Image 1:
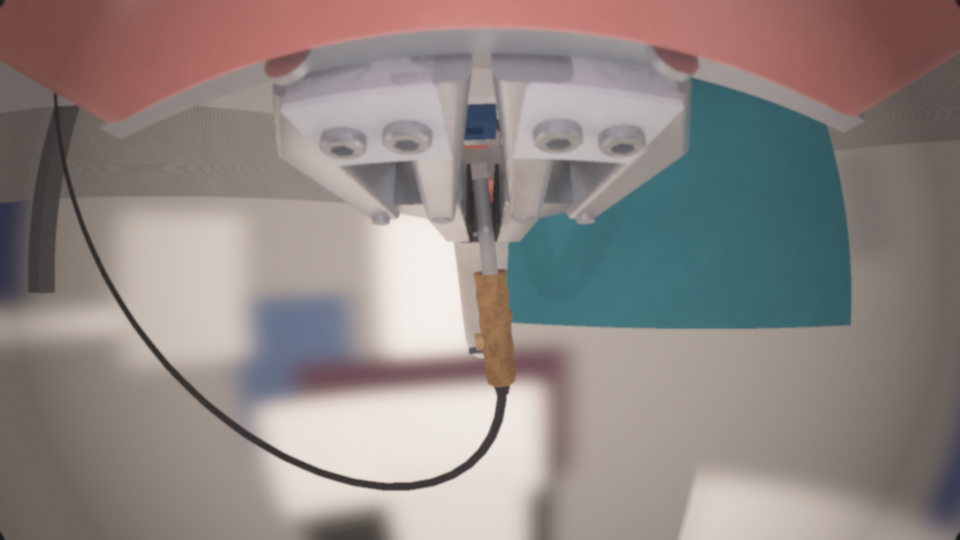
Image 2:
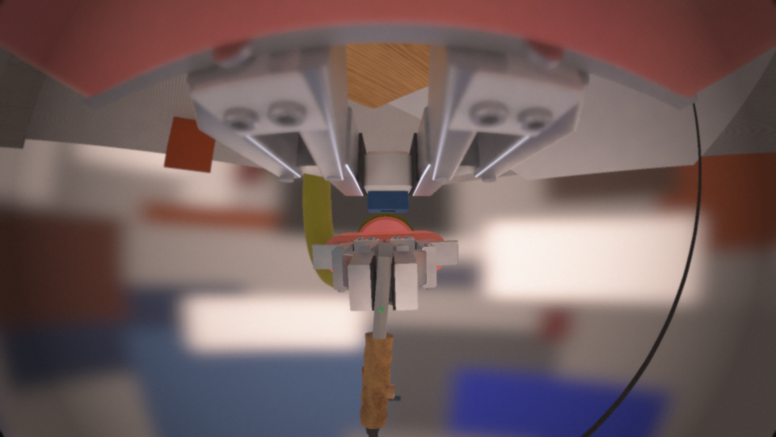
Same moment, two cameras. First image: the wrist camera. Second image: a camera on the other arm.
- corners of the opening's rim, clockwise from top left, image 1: (465, 128), (482, 127), (482, 134), (466, 135)

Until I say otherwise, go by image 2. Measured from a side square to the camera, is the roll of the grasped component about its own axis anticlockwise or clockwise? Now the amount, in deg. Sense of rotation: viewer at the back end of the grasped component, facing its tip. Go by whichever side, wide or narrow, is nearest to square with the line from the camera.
Unclear from this view: probably between 6 deg clockwise and 28 deg anticlockwise. I'd look again from closer, or from another side.
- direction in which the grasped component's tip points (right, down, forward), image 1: [-0.11, -0.99, -0.12]
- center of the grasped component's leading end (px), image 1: (477, 164)

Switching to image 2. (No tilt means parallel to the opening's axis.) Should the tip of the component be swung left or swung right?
It should be swung left.

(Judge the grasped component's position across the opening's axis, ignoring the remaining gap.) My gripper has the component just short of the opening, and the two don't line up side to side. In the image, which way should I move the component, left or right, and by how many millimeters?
Right, 0.8 mm
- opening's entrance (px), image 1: (474, 131)
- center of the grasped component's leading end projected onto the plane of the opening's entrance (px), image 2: (386, 211)
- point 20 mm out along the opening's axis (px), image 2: (387, 258)

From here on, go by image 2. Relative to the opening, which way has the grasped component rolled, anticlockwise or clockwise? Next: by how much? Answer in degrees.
Can't tell exactly from this view: probably between 21 deg clockwise and 13 deg anticlockwise. A closer look or another angle would help.

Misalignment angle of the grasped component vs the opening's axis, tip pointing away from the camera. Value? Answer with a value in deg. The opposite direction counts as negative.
+9
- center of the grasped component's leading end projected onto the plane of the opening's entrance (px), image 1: (476, 130)
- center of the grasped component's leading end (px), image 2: (386, 243)

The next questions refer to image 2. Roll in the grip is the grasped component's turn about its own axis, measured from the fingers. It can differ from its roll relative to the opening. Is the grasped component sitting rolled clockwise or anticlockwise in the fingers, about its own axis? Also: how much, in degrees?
Hard to tell from this view: probably between 14 deg clockwise and 20 deg anticlockwise. A closer look or another angle would help.
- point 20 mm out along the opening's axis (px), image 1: (476, 181)
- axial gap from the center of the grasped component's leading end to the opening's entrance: 13.8 mm
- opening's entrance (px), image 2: (387, 211)

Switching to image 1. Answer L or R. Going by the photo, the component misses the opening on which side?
R
